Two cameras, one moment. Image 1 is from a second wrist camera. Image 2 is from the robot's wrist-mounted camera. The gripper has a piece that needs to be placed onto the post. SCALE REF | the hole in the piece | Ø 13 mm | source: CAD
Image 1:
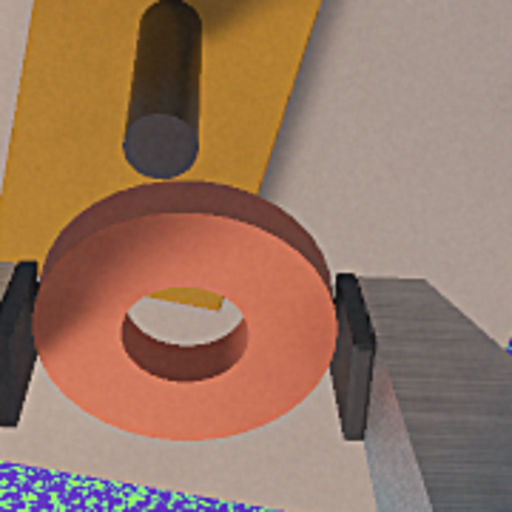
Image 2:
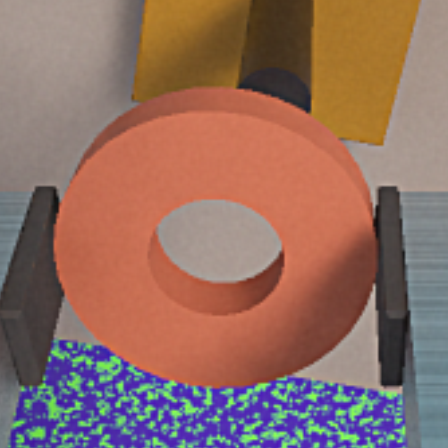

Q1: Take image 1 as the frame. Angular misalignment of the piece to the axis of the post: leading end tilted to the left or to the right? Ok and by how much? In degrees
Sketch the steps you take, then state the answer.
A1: Leading end at [186, 299]
10 mm back along its center line: [183, 365]
If it were straight, that would be at [183, 362]
The difference has a component of 0.3 px to the right
At about 10.15 px/mm, that's 0.3 / 10.15 = 0.0 mm
Its rear end leans asin(0.0 / 10) = 0° that way
Final answer: 0°

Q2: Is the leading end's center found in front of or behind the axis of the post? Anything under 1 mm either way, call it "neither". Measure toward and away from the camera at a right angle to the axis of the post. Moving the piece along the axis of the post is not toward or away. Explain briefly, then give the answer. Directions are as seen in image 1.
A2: Image 1: leading end at [186, 299], post at [160, 147]
Image 2: leading end at [221, 227], post at [273, 103]
Let g be the gap along the axis, d the offset away from image 1's camera, and s the offset to the right in image 1
s ≈ 4.0 mm
In image 1 it looks 15.7 mm out along the axis: 0.51 g + 0.86 d - 0.02 s = 15.7
In image 2 it looks 12.9 mm out along the axis: 0.44 g - 0.9 d + 0.07 s = 12.9
Solving: g = 29.9 mm, d = 0.6 mm
Final answer: neither
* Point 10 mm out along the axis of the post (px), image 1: [157, 190]
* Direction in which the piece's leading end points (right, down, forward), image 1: [0.01, -0.61, 0.79]
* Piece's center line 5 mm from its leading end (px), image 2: [216, 254]
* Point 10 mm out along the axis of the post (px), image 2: [269, 140]
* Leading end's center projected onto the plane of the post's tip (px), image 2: [241, 98]
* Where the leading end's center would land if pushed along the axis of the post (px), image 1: [192, 153]
